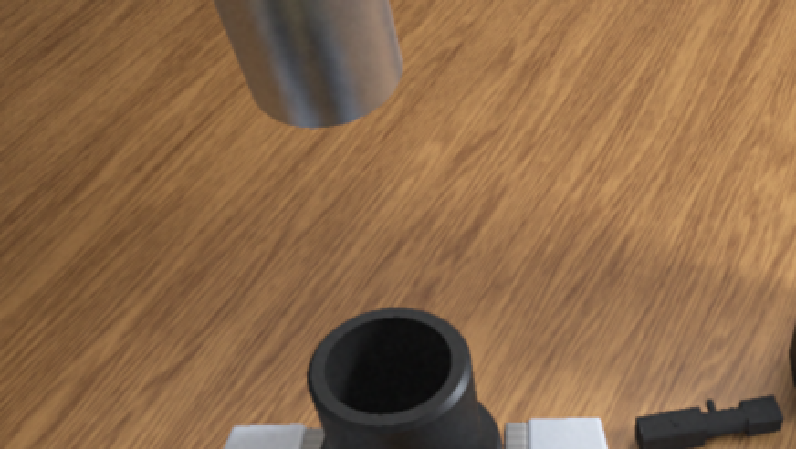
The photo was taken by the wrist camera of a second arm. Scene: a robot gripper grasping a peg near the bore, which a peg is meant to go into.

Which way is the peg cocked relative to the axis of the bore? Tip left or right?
Right
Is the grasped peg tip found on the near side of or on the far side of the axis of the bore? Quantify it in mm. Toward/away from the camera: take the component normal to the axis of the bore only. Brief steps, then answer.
Tip at (326, 72), bore at (388, 364)
Gap along the axis ≈ 21.4 mm
Pushed straight in, it lands at (391, 342)
Its miss has a component of 20.3 px to the far side
Scale that way ≈ 10.53 px/mm
Offset = 20.3 / 10.53 = 1.9 mm
=> 1.9 mm to the far side
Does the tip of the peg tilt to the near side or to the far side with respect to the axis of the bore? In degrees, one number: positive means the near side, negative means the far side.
-6
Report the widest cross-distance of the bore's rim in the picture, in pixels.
128
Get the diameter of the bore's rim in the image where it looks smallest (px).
96
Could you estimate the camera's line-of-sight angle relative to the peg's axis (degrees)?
52
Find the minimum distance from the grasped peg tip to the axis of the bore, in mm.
2.0
